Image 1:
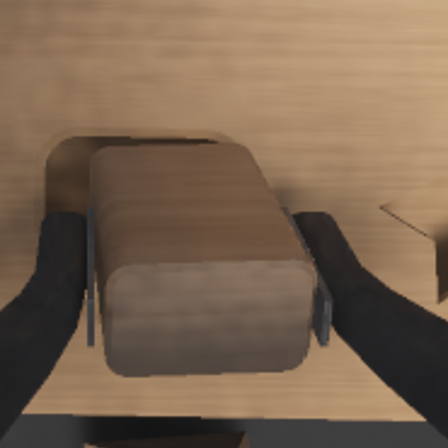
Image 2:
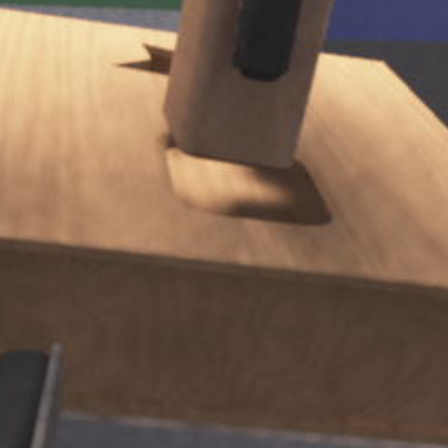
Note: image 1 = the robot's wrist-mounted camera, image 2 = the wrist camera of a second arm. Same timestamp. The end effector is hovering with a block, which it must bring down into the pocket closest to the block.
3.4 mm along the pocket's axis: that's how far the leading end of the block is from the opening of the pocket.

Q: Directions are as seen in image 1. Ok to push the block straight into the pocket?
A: No. Tilt the block's tail end 3 deg left and 3 deg to the near side, pivoting on its leading end. Move the block 5.5 mm left and 2.7 mm to the far side. Then push it straight in.

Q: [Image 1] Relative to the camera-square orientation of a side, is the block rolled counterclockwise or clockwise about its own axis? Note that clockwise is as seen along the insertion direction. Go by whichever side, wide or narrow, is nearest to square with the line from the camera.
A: Clockwise

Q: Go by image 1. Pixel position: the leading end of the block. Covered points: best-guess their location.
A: (169, 190)

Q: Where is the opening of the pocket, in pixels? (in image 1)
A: (139, 202)

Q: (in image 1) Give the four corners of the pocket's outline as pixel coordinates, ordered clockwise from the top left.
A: (44, 136), (240, 141), (228, 263), (44, 259)

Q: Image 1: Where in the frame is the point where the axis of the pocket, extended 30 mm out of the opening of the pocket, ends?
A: (149, 283)

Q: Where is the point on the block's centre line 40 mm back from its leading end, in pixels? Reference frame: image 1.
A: (209, 320)

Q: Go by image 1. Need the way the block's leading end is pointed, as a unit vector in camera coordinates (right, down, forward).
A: [-0.06, -0.44, 0.89]

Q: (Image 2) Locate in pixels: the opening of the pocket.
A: (245, 175)

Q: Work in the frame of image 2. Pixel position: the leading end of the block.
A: (222, 141)

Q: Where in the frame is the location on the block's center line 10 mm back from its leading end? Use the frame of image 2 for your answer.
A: (236, 78)

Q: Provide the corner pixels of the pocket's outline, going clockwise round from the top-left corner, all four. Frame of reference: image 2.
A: (163, 132), (300, 149), (342, 225), (180, 205)

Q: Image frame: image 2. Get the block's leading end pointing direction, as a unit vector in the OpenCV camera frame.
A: [-0.19, 0.90, 0.40]

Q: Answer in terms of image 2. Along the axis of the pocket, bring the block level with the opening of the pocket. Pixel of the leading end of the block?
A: (219, 161)

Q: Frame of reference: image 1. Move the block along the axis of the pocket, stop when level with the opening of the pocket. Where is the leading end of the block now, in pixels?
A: (168, 183)

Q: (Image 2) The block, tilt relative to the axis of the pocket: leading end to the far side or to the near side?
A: Near side

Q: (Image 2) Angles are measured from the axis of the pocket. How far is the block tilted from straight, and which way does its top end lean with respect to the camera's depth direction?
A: 4 degrees, top end away from the camera
